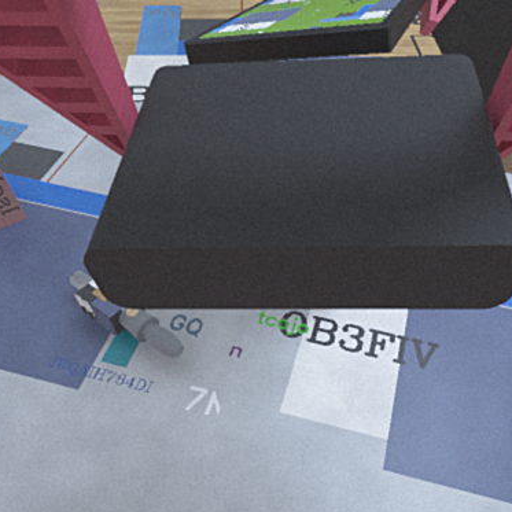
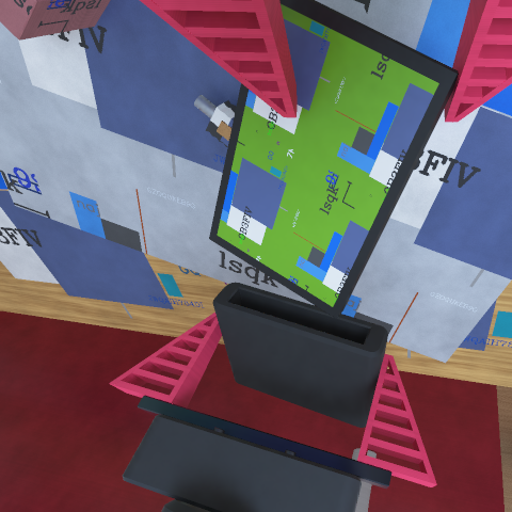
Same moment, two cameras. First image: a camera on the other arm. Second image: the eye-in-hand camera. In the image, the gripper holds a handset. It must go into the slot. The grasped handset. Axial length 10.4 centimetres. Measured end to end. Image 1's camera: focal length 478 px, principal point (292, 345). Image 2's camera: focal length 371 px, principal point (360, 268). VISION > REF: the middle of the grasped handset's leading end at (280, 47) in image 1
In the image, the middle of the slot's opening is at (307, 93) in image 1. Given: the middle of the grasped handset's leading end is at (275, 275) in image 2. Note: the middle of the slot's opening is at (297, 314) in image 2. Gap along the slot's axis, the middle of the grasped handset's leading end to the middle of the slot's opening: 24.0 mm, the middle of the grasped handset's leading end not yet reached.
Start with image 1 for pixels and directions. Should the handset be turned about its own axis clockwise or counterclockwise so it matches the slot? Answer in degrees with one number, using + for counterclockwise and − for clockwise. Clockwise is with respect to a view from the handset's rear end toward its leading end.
7
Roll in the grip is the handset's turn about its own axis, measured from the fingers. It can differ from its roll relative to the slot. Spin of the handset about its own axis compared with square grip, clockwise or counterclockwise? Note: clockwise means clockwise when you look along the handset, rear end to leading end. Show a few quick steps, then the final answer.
Across its leading end, its midline runs from (279, 37) to (281, 58)
Square in the fingers, that would run from (282, 37) to (278, 58)
So it's rolled about 22° clockwise
Final answer: clockwise
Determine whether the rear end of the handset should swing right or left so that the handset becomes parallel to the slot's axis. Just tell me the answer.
left
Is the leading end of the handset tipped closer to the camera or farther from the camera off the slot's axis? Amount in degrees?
closer, 11°
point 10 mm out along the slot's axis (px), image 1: (308, 74)
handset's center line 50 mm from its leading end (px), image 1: (323, 15)
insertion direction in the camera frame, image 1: [-0.05, 0.84, -0.54]
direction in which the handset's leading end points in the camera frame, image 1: [-0.32, 0.67, -0.67]
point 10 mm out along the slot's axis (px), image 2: (296, 300)
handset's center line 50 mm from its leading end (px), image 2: (308, 177)
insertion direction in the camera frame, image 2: [-0.07, 0.75, 0.66]
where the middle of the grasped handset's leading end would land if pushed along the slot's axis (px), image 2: (279, 310)
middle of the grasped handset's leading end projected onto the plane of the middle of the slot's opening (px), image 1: (275, 89)
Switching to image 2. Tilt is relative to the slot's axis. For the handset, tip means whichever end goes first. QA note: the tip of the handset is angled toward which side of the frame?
Left
